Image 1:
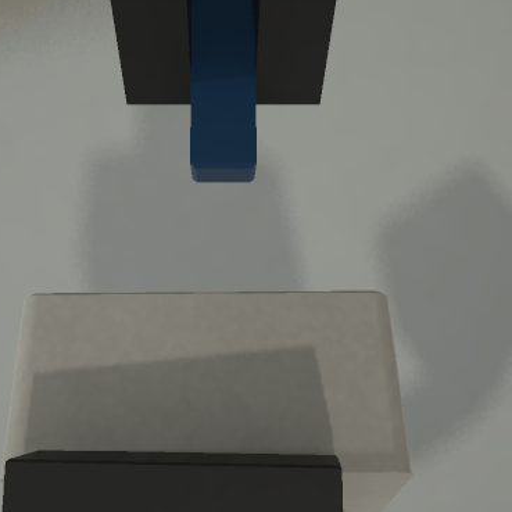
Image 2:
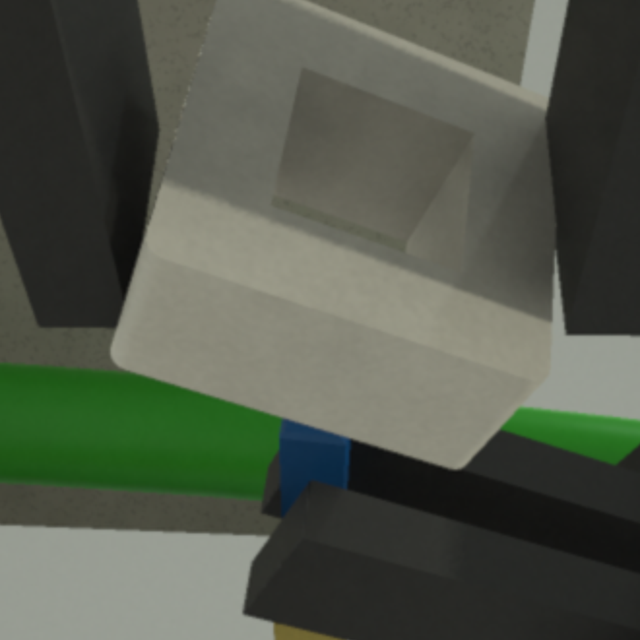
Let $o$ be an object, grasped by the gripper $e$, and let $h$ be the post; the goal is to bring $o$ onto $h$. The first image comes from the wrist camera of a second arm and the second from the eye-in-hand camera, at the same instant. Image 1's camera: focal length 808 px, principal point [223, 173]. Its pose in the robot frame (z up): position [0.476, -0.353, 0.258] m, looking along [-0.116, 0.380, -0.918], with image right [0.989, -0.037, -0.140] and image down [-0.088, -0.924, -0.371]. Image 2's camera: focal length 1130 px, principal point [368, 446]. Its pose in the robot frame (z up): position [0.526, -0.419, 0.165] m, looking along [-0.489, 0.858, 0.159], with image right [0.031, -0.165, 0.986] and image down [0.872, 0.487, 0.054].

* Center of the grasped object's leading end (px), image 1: [207, 356]
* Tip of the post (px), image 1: [223, 176]
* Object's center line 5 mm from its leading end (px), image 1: [207, 406]
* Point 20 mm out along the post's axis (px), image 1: [223, 368]
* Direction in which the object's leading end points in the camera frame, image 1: [-0.01, -0.84, 0.55]
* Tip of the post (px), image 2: [316, 411]
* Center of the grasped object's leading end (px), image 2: [319, 277]
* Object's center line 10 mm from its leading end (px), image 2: [357, 206]
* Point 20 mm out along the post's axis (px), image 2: [318, 283]
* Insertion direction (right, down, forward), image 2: [-0.05, 0.54, 0.84]
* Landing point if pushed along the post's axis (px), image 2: [317, 398]
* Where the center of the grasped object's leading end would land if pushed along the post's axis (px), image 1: [208, 176]
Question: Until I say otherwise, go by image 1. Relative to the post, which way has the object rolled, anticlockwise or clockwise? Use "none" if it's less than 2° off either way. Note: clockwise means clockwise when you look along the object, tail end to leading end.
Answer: none
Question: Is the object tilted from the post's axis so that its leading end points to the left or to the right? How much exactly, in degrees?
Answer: Left, 1°
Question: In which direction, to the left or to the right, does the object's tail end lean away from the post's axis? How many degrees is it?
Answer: Right, 1°
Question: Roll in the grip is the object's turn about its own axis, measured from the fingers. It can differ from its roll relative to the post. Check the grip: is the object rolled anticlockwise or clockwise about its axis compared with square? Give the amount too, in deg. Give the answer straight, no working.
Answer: Clockwise, 7°
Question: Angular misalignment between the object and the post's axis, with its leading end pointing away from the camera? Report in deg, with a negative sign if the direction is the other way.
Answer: 18
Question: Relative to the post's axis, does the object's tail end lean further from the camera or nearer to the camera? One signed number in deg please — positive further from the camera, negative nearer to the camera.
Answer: -18
